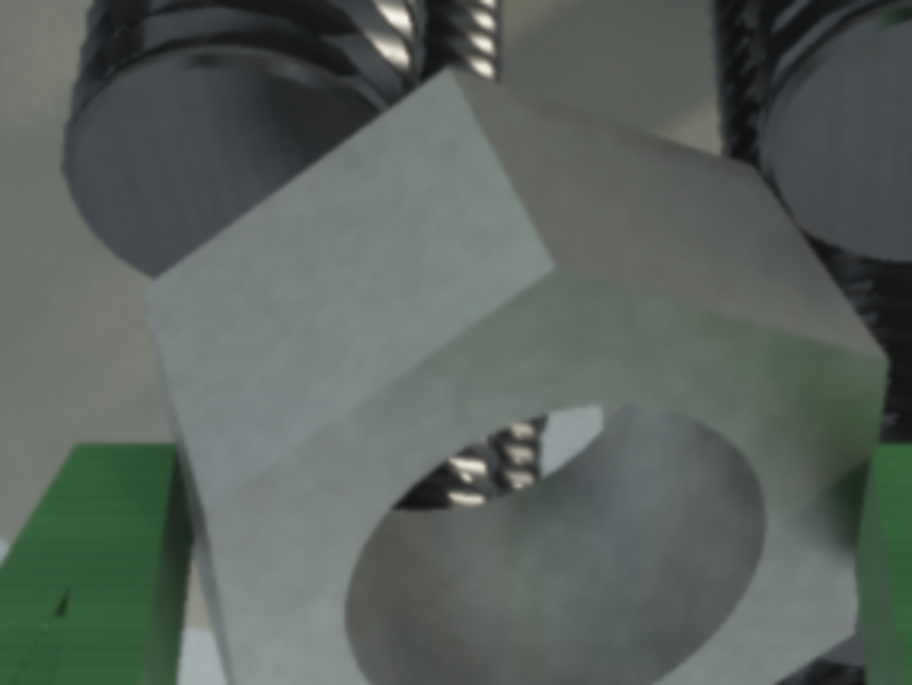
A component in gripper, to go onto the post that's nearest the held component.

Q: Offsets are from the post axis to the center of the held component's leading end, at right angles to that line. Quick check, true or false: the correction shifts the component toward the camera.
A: True
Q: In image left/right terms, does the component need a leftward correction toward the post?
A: Yes
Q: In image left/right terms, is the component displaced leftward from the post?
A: No
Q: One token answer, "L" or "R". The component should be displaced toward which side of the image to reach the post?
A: L
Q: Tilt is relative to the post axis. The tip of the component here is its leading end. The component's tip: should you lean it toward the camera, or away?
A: toward
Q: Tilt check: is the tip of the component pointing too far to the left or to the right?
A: left
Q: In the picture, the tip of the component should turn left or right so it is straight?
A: right
